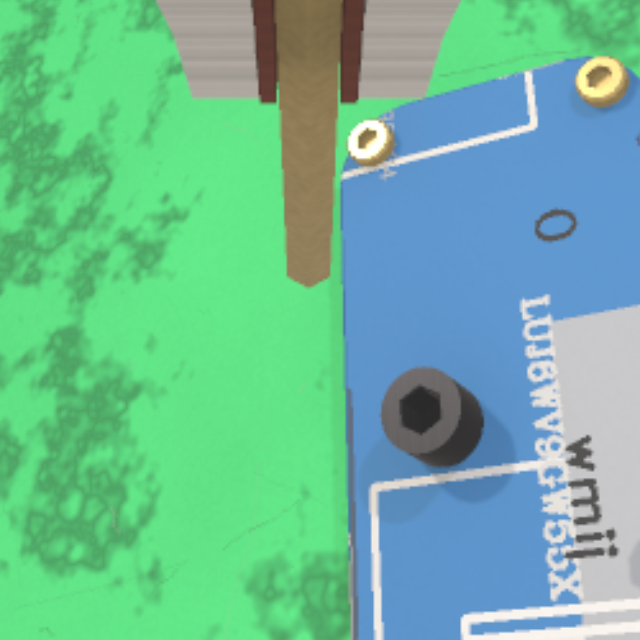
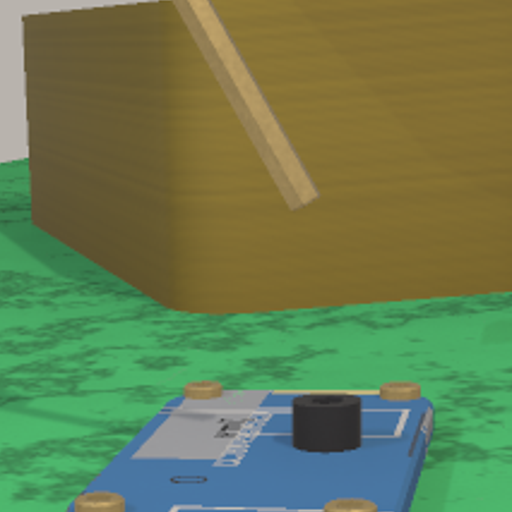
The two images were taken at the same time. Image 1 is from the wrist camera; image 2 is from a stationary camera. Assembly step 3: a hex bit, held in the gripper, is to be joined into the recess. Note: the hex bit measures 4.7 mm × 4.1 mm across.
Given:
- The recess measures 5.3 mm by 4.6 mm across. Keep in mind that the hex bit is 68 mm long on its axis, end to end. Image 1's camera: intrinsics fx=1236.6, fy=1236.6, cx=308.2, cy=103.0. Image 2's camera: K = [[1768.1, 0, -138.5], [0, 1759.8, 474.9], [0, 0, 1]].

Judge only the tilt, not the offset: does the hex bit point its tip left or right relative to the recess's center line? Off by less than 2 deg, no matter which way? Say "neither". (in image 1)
Left

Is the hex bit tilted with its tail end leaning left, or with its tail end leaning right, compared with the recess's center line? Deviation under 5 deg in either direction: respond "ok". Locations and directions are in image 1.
Right

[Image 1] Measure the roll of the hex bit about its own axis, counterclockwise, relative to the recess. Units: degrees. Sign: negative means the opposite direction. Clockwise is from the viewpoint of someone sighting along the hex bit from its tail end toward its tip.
-1.2

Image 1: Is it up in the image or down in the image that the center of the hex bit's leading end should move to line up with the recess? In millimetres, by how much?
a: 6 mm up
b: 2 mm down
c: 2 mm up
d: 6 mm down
d

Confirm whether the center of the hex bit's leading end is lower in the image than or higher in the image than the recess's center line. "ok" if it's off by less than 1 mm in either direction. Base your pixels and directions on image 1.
Higher
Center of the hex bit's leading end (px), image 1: (308, 265)
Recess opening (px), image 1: (420, 409)
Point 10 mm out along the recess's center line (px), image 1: (381, 384)
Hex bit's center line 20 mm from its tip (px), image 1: (308, 178)
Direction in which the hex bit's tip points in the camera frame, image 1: [0.00, 0.47, 0.88]
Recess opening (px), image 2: (326, 400)
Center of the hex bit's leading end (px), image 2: (306, 204)
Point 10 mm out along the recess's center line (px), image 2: (325, 331)
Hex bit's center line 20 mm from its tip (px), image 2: (235, 78)
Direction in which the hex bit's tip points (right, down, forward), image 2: [0.49, 0.87, -0.01]
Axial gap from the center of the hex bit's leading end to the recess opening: 29 mm
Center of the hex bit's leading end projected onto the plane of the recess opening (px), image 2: (309, 408)
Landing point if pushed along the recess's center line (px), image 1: (430, 355)
